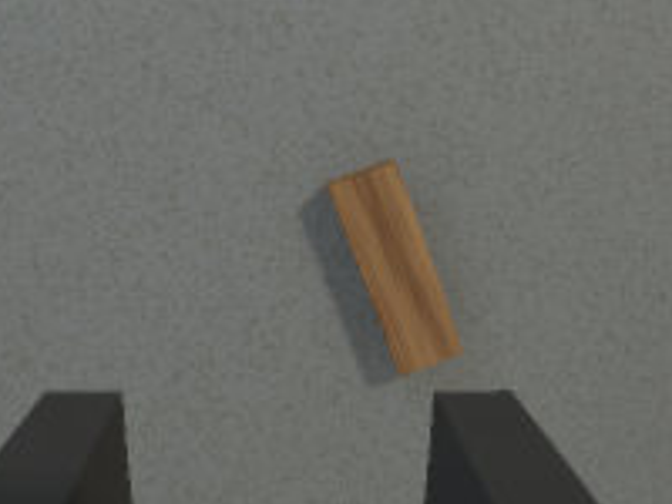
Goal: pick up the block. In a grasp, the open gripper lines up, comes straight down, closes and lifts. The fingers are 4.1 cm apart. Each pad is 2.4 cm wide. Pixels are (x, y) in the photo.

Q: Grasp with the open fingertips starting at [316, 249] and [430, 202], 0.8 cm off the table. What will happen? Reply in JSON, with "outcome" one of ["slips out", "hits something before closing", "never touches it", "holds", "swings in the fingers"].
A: {"outcome": "holds"}
